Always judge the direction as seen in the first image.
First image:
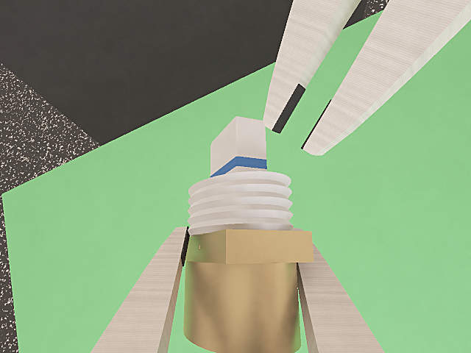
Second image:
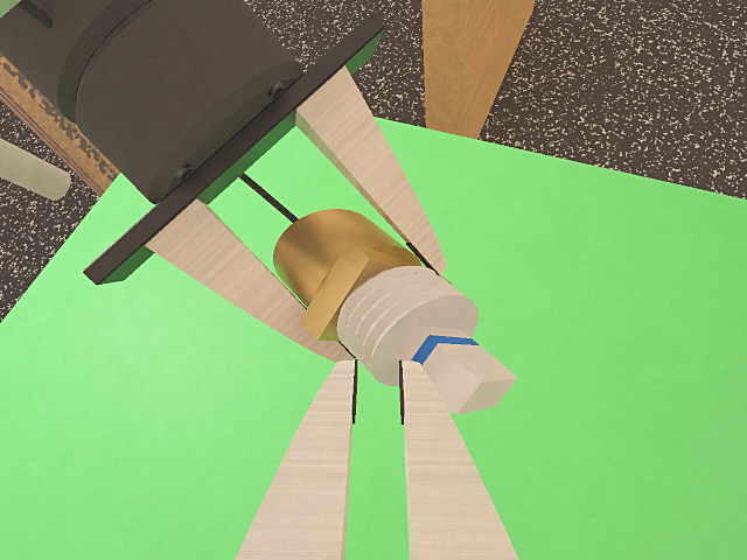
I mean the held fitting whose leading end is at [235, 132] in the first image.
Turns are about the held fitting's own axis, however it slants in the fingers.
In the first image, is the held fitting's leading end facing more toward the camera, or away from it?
Away
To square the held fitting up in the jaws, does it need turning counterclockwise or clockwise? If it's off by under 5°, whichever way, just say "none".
Counterclockwise
